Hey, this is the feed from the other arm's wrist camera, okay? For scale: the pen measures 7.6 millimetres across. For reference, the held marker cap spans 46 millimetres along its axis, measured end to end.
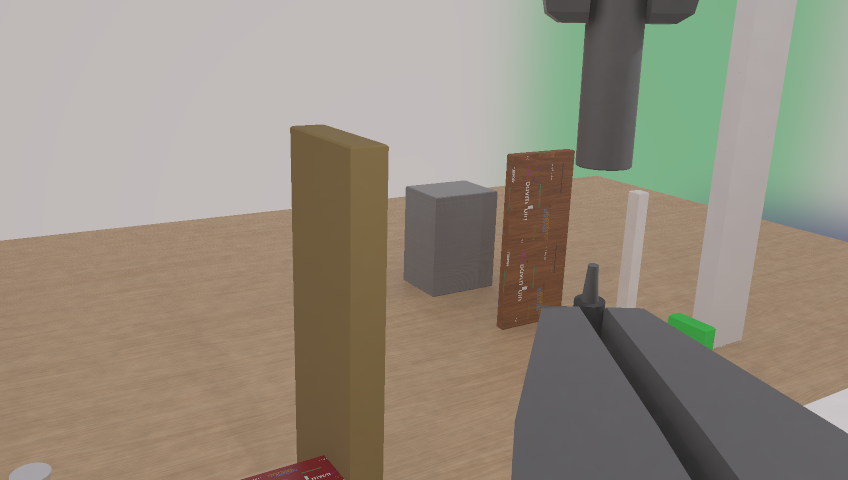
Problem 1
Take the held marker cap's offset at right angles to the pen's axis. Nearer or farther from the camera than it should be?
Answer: farther
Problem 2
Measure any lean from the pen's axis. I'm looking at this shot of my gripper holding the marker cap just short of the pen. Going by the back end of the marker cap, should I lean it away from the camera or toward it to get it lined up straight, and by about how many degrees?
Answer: Toward the camera, 6°
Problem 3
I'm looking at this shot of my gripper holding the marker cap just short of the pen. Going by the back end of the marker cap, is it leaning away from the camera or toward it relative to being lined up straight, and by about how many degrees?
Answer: Away from the camera, 6°
